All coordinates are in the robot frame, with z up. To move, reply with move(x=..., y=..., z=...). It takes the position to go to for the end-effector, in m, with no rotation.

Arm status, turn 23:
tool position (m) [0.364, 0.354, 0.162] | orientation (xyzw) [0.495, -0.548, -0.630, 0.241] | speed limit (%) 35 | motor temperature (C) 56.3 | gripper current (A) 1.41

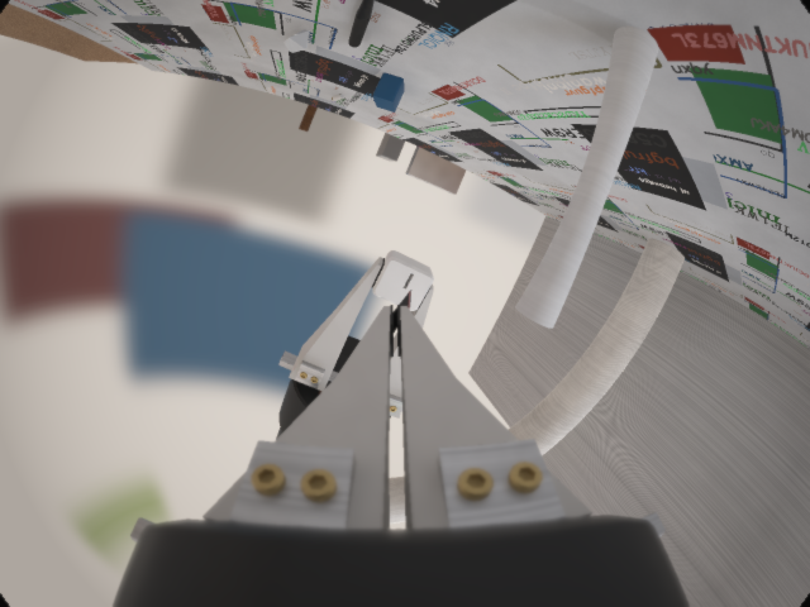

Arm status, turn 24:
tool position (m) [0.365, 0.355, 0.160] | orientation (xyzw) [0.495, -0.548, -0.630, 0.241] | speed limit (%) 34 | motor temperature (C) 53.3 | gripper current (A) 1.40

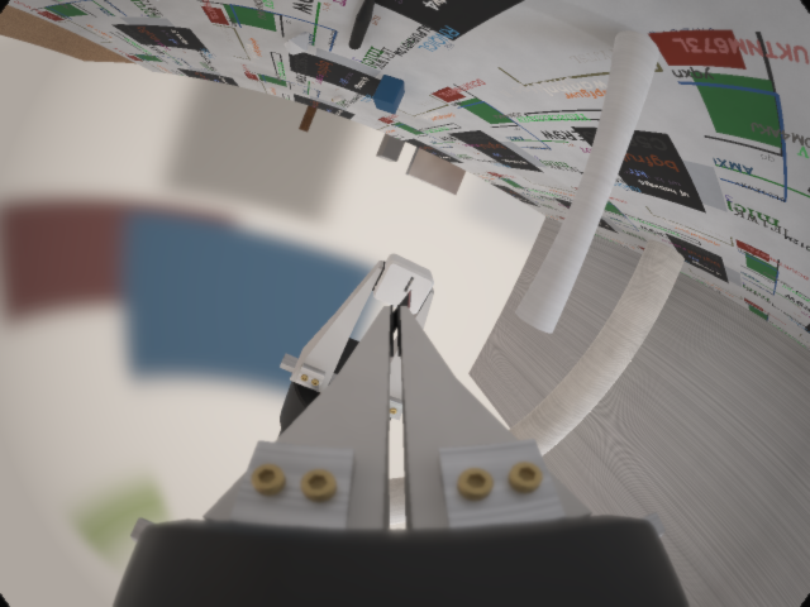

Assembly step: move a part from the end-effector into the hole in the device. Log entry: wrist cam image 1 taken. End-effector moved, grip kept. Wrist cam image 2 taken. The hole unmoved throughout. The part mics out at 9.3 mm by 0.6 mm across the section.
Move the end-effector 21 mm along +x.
move(x=0.386, y=0.355, z=0.160)
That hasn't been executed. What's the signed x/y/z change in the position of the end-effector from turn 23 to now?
[0.001, 0.001, -0.002]
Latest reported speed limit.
34%
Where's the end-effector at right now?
[0.365, 0.355, 0.160]
